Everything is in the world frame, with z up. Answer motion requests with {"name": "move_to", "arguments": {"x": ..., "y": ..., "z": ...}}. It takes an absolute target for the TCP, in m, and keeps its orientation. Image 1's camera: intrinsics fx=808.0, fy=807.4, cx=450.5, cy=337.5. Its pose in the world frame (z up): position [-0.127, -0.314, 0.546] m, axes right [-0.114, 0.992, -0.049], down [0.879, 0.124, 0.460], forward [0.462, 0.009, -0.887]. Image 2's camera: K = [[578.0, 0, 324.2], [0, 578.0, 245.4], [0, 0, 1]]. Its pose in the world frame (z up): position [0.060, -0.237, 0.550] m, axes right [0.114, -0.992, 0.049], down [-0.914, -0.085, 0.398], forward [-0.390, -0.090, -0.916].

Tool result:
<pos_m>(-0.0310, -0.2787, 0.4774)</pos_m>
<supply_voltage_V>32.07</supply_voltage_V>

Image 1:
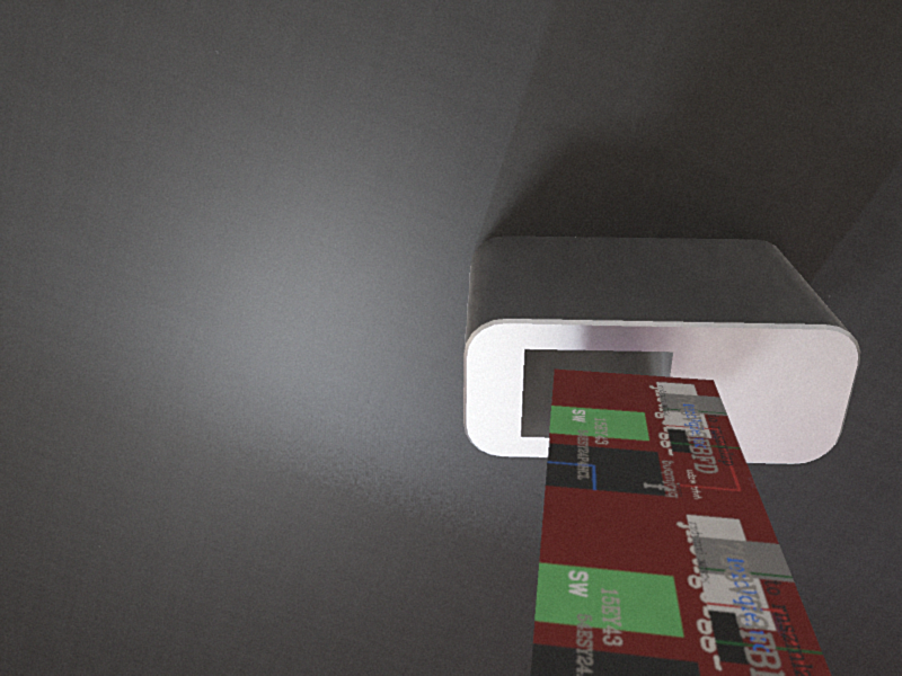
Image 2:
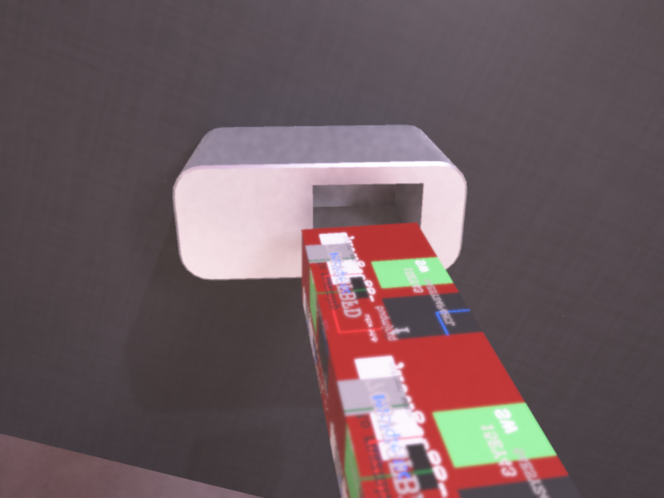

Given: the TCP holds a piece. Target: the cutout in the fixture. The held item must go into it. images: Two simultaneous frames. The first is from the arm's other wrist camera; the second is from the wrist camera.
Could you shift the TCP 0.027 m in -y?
{"name": "move_to", "arguments": {"x": -0.0310, "y": -0.3057, "z": 0.4774}}
